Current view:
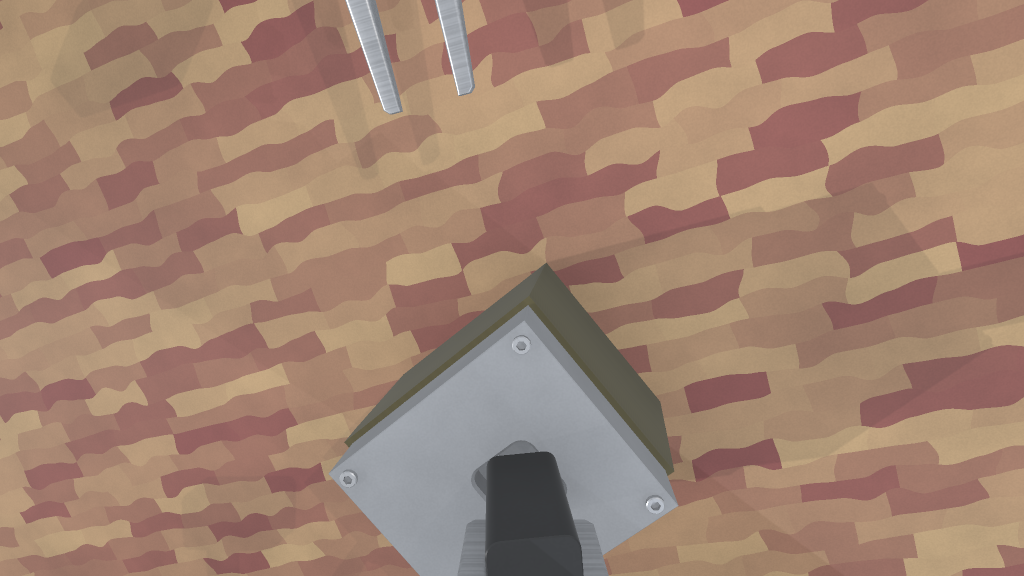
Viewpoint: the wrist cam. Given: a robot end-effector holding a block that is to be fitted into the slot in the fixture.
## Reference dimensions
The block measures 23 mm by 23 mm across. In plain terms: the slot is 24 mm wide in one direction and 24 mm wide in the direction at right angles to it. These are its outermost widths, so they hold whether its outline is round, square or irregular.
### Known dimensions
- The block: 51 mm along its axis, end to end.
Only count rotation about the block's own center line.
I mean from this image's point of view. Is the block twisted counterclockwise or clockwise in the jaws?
counterclockwise
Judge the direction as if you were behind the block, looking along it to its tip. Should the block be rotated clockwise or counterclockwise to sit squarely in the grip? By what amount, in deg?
clockwise, 5 degrees
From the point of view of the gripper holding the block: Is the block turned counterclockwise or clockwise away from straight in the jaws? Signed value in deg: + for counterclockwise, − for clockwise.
5
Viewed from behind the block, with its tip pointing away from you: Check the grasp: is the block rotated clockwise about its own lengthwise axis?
no
